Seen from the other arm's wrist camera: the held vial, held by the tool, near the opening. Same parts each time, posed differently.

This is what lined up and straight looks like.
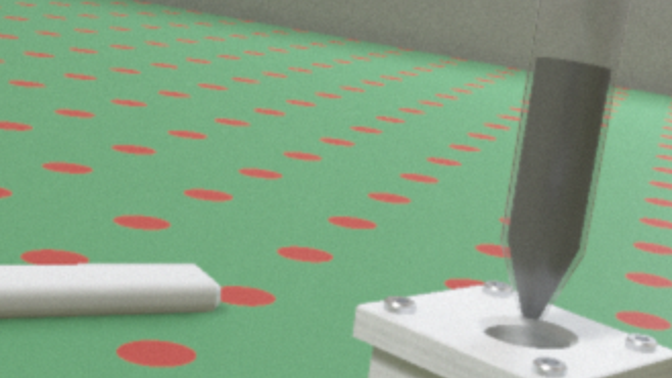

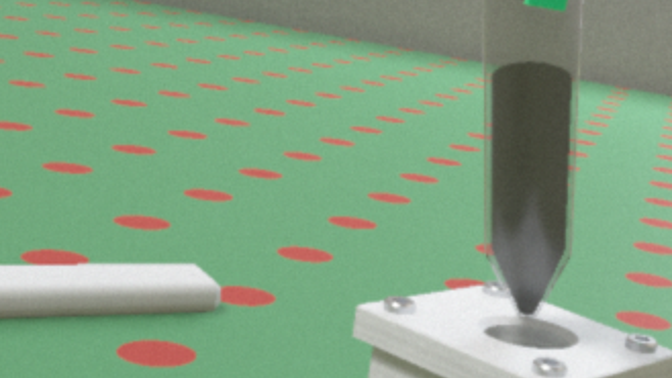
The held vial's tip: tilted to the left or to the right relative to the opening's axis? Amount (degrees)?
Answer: 7 degrees right

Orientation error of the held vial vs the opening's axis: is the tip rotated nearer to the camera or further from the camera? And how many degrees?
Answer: 20 degrees further

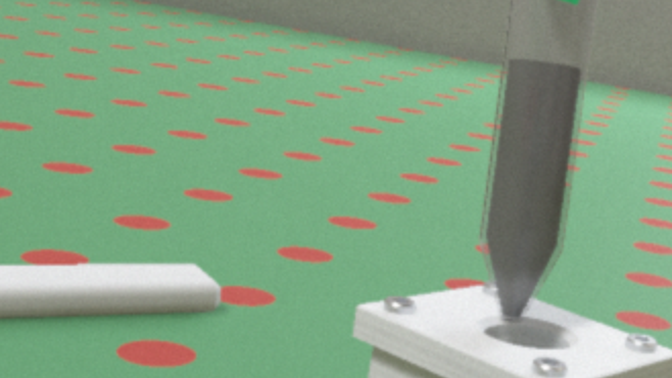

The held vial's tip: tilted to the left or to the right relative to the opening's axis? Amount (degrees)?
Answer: 2 degrees right

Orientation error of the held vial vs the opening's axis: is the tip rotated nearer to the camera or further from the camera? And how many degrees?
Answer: 9 degrees nearer

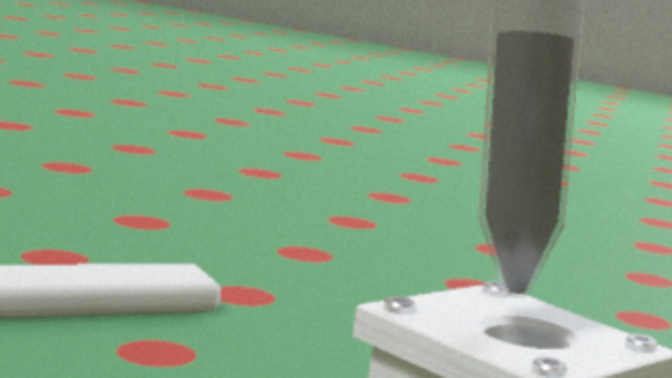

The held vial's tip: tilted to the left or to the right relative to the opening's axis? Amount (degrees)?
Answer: 5 degrees right

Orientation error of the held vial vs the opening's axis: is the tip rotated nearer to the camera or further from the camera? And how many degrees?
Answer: 4 degrees further

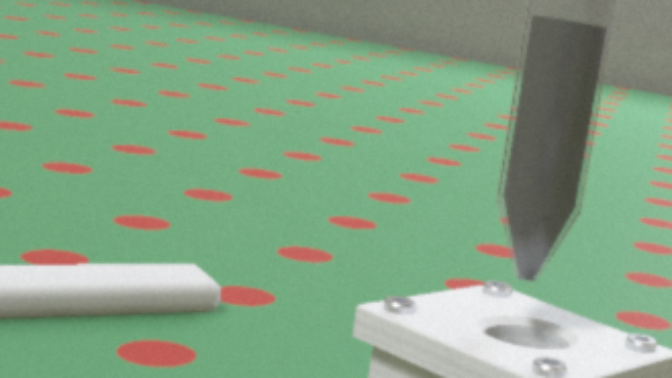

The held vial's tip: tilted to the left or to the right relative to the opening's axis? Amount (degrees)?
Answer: 0 degrees

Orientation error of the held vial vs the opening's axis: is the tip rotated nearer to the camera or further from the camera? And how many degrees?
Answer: 0 degrees

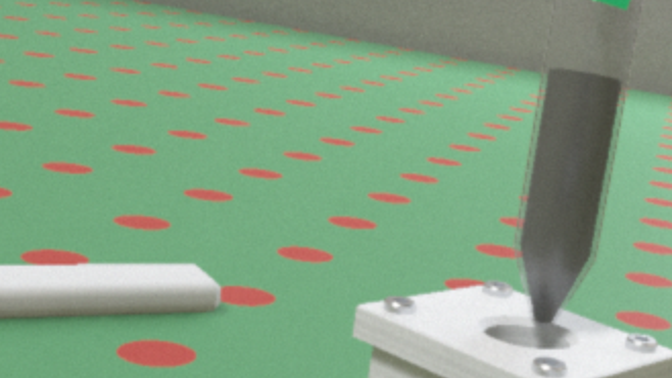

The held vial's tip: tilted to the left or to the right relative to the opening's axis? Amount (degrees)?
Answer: 0 degrees

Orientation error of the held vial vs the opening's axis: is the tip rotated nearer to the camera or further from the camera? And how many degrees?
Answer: 0 degrees

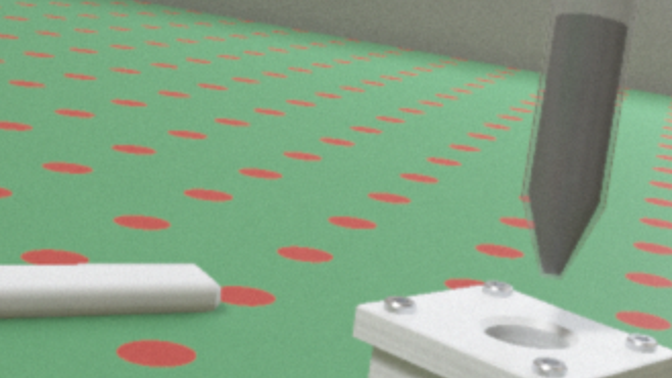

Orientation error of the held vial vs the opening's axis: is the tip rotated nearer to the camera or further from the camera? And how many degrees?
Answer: 14 degrees nearer
